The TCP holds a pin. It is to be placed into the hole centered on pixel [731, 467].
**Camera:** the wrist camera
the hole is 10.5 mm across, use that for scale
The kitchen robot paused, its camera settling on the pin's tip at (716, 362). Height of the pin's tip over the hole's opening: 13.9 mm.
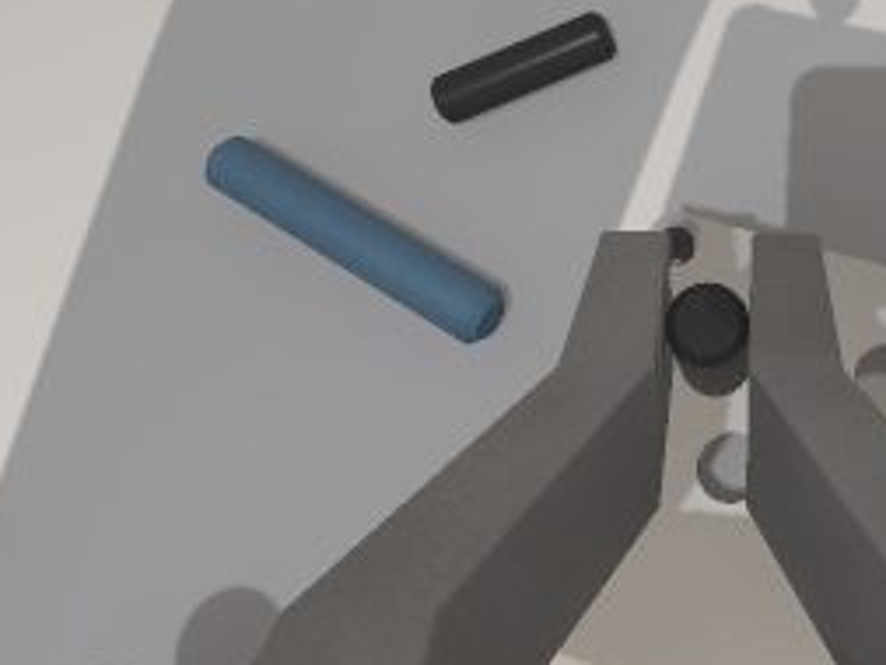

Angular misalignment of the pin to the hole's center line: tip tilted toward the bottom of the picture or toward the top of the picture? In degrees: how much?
up, 1°
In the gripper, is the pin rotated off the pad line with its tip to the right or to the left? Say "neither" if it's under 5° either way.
neither
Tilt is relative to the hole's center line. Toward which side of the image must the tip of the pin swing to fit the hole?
Right
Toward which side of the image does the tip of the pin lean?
Left
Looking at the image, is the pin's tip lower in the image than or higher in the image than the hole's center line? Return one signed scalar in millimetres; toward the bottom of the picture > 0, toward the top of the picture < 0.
-13
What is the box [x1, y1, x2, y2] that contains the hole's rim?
[697, 431, 765, 503]
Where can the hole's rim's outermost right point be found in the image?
(765, 466)
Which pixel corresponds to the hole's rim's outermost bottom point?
(730, 503)
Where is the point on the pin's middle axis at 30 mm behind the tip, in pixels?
(708, 329)
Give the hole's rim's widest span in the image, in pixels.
73 px
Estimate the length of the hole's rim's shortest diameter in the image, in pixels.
68 px
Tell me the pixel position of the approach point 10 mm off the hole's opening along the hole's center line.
(714, 461)
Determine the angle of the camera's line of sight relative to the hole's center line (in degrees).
14°
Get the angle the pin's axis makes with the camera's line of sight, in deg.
8°
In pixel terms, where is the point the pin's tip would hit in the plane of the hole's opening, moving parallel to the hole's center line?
(738, 376)
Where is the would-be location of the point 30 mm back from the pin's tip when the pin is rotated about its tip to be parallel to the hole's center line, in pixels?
(655, 324)
